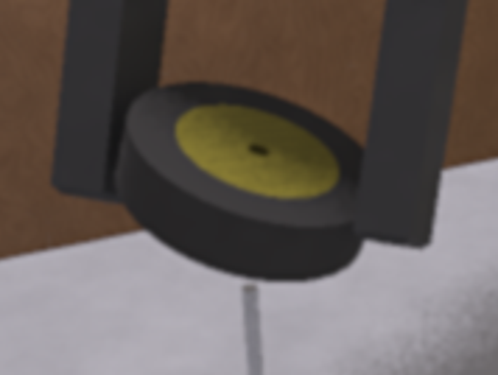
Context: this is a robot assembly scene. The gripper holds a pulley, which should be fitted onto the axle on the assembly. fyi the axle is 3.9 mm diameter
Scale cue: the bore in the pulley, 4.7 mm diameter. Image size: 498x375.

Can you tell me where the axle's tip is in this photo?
(249,287)

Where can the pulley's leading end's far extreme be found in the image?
(241,146)

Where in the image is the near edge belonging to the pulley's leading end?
(243,280)

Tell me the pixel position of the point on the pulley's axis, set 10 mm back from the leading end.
(253,169)

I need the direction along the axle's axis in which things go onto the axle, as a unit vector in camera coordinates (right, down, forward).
[-0.02, 0.79, 0.62]

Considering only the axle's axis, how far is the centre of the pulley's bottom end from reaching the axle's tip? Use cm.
2.0 cm

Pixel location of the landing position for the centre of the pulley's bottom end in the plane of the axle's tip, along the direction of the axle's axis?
(247,289)

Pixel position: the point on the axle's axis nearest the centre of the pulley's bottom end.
(244,207)

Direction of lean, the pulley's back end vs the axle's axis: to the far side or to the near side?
near side

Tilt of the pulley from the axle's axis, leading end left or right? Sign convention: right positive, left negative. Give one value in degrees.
-17

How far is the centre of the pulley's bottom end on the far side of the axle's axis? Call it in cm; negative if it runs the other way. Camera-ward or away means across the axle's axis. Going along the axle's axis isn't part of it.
-0.1
